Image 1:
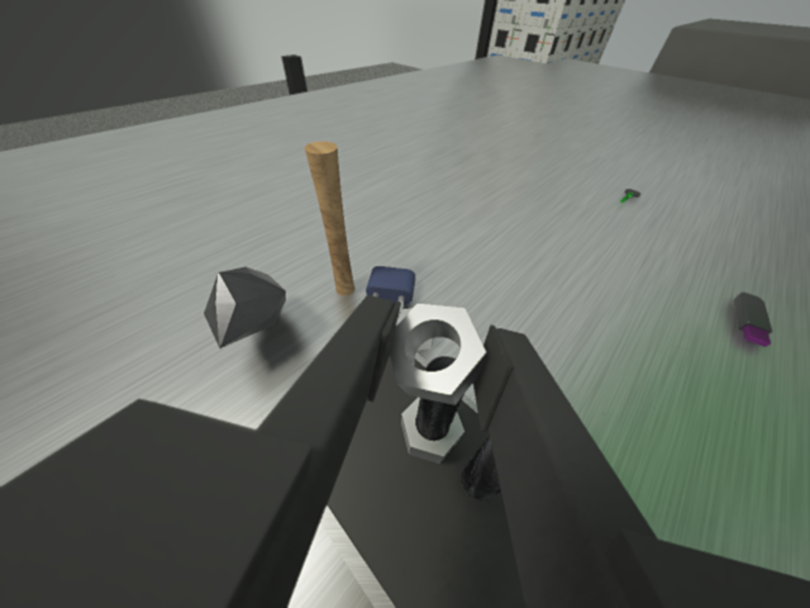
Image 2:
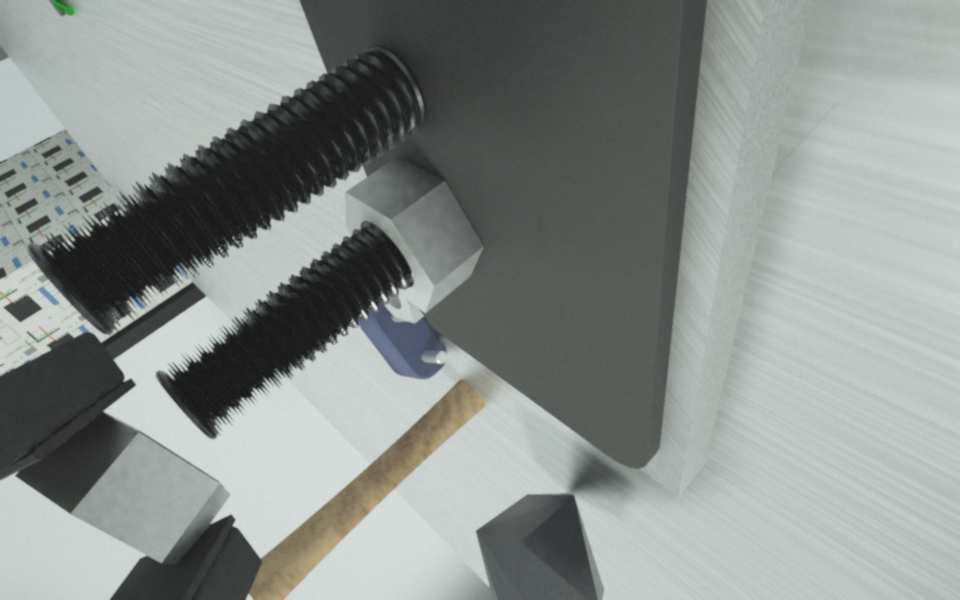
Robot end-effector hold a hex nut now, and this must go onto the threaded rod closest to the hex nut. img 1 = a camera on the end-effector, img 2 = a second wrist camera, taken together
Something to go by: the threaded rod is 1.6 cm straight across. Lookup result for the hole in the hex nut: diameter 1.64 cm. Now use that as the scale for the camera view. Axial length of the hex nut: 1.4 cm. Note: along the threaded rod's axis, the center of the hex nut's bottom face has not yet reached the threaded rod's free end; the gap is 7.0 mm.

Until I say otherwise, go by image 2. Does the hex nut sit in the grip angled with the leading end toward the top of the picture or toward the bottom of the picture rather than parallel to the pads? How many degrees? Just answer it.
Up, 18°

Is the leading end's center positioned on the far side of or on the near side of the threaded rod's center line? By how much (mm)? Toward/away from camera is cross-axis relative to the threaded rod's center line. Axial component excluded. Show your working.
Image 2: leading end at x=162, y=450, threaded rod at x=183, y=407
Image 1: leading end at x=438, y=360, threaded rod at x=447, y=374
Let g be the gap along the axis, d the offset away from image 2's camera, and s the offset downward in image 2
s ≈ 3.6 mm
In image 2 it looks 6.9 mm out along the axis: 1.0 g - 0.07 d = 6.9
In image 1 it looks 3.5 mm out along the axis: 0.49 g + 0.83 d - 0.27 s = 3.5
Solving: g = 7.0 mm, d = 1.3 mm
So: Far side, 1.3 mm

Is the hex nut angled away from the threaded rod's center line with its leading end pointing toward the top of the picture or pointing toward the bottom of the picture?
Up

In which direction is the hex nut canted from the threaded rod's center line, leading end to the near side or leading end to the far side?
Far side
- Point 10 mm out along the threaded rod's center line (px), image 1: x=451, y=359
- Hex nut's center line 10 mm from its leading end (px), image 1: x=434, y=349
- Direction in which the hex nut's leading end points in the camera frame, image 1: [0.23, 0.50, 0.83]
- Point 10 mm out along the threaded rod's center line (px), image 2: x=130, y=447
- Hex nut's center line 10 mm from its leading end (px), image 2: x=119, y=503
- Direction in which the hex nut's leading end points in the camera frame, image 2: [0.45, -0.76, 0.48]
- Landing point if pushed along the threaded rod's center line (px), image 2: x=198, y=422
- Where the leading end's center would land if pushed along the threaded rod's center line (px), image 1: x=436, y=370
